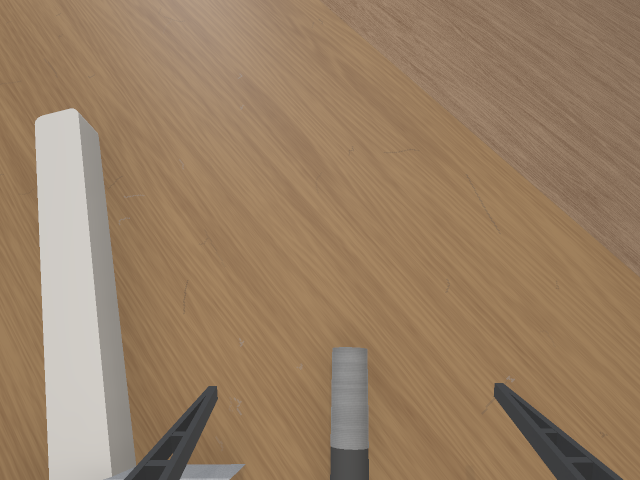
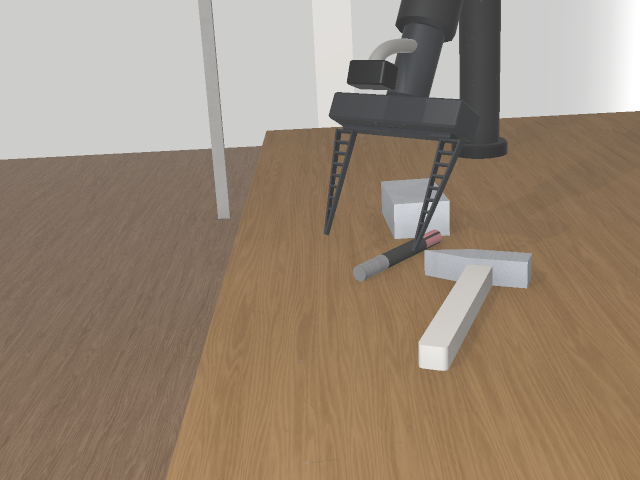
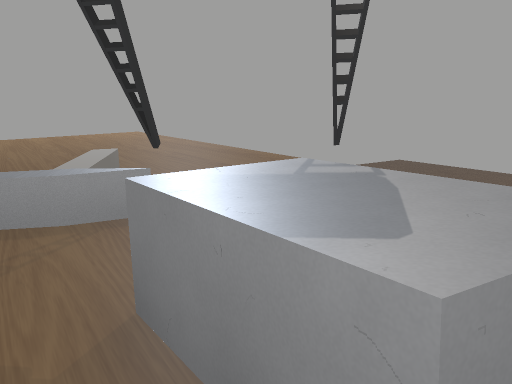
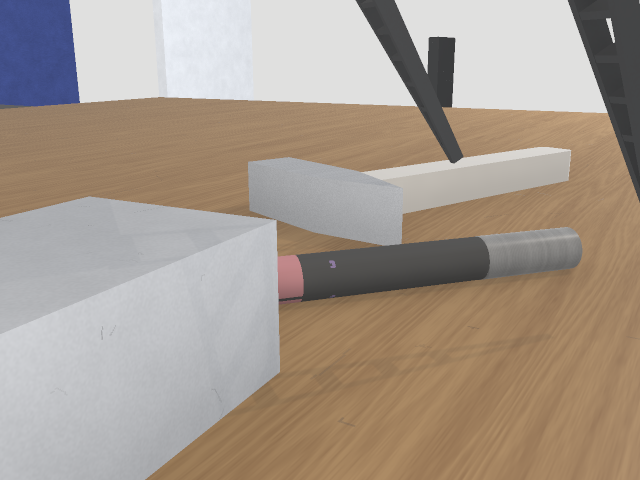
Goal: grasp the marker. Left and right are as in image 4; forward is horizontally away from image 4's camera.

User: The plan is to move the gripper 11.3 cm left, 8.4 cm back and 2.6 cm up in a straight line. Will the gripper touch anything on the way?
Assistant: No.
